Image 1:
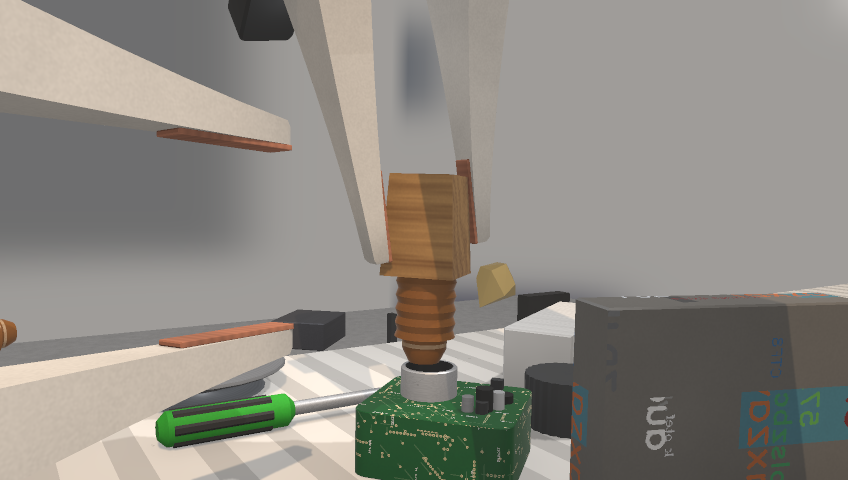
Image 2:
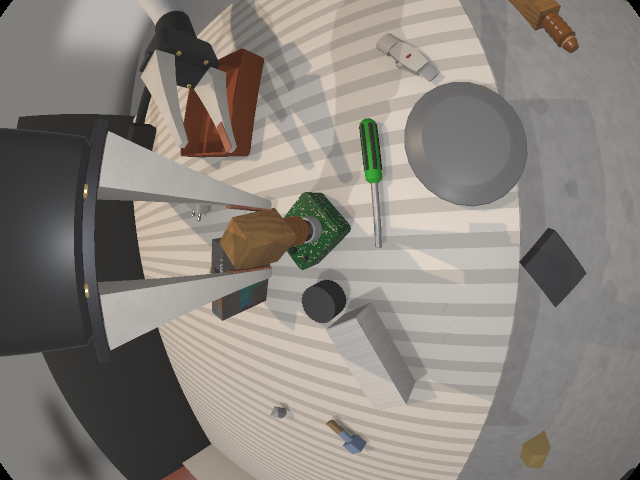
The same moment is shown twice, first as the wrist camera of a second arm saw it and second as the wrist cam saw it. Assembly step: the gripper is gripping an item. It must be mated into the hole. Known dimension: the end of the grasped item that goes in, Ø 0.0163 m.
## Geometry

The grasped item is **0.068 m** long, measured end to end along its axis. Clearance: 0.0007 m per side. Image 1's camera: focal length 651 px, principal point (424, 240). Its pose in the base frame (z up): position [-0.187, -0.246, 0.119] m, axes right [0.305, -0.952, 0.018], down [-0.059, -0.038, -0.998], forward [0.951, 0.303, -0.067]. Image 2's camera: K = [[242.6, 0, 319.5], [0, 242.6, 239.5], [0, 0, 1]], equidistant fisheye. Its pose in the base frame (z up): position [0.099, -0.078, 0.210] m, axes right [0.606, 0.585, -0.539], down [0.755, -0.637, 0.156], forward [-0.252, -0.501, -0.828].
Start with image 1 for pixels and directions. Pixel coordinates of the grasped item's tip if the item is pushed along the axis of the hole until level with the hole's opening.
(423, 365)

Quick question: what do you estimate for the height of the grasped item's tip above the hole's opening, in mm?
1.7

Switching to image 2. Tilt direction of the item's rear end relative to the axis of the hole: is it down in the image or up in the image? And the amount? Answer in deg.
1 degree down

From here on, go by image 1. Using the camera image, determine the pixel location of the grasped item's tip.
(423, 360)

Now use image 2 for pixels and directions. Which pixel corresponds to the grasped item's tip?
(303, 228)

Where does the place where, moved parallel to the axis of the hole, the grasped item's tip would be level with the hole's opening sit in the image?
(305, 228)

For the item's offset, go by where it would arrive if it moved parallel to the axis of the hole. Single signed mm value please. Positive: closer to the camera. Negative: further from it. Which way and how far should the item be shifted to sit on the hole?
-1.5

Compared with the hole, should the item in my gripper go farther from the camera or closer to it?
It should go farther from the camera.

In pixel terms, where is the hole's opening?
(303, 230)

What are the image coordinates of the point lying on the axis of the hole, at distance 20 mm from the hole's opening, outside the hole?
(287, 234)

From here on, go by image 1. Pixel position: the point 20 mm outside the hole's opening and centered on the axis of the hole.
(430, 311)

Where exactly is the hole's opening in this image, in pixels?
(429, 365)
